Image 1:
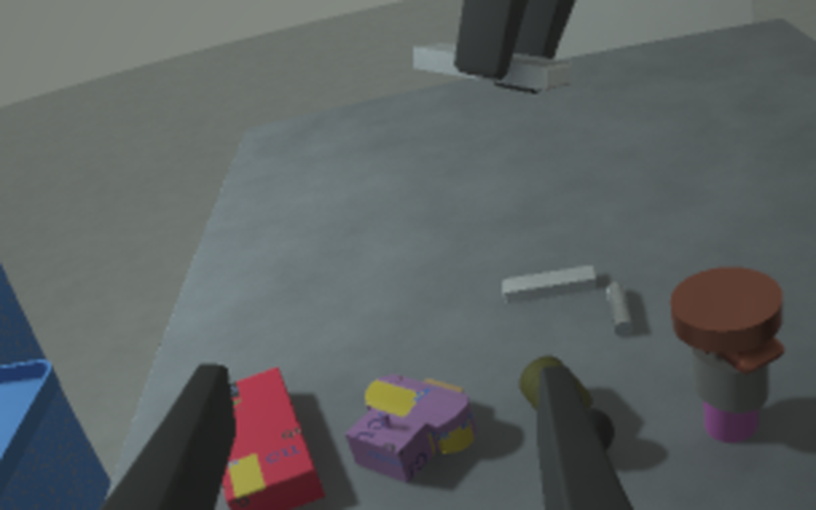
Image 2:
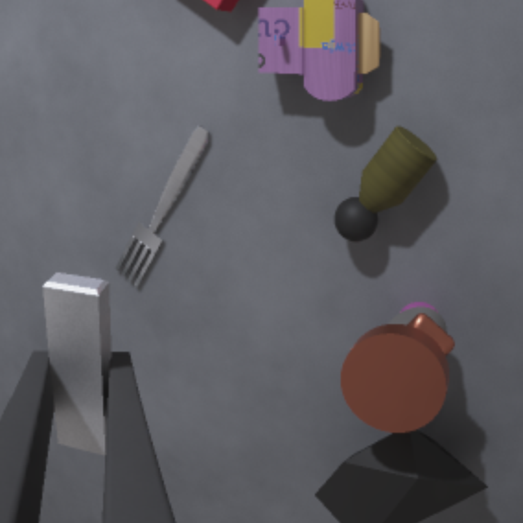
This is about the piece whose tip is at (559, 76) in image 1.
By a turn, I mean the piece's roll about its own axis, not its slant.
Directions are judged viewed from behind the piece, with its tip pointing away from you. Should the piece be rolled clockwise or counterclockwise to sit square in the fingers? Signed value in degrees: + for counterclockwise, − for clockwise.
19.7
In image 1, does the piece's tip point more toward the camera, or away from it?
toward
